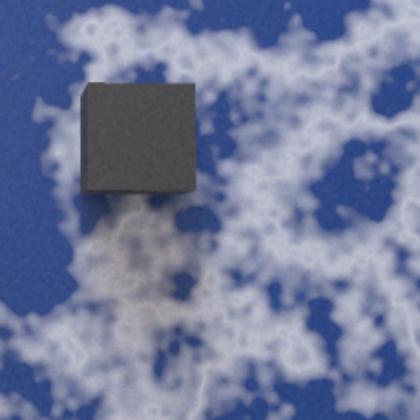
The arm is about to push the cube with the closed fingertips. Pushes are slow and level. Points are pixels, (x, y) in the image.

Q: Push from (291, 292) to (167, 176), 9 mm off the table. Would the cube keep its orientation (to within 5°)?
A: Yes
